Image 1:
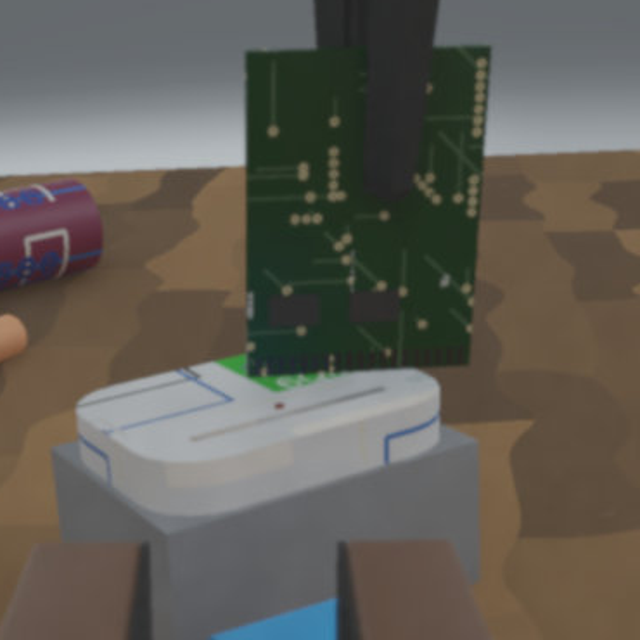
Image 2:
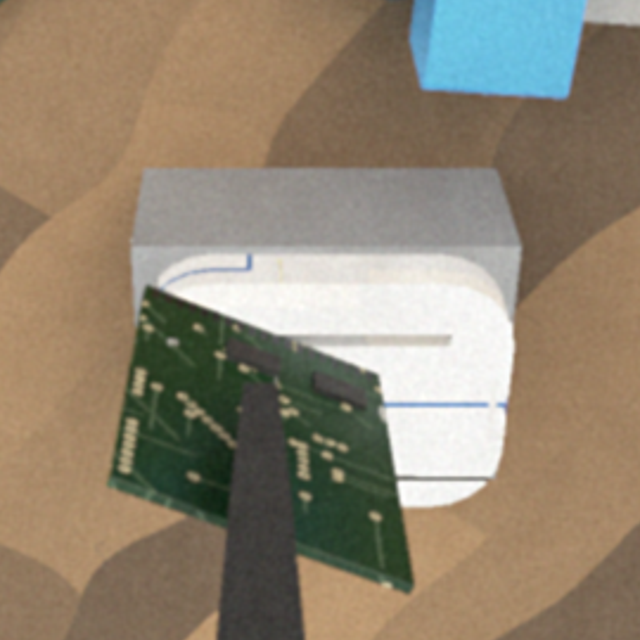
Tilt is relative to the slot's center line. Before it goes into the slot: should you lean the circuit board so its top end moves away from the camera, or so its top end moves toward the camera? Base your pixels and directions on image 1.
away
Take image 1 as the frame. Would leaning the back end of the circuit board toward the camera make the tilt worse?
Yes
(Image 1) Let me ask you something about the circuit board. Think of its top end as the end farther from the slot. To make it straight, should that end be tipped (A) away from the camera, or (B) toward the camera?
A
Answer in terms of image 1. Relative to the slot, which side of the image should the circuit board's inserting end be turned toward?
Right
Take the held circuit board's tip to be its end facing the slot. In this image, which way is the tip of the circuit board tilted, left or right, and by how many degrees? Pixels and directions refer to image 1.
Left, 4 degrees
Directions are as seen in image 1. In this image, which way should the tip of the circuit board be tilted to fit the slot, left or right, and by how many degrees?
Right, 4 degrees
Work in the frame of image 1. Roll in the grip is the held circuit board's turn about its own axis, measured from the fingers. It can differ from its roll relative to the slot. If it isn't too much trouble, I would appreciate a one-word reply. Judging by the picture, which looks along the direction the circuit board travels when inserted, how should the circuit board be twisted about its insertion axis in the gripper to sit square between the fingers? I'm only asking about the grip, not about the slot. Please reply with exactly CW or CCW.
CCW
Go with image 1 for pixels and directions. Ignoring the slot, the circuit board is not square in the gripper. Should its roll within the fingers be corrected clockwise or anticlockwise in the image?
Anticlockwise
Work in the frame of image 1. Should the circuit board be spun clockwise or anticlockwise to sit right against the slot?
anticlockwise
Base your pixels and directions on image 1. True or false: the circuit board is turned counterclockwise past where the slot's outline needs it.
False
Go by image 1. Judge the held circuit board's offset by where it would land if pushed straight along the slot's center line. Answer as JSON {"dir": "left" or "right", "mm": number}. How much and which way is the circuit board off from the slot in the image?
{"dir": "right", "mm": 12}
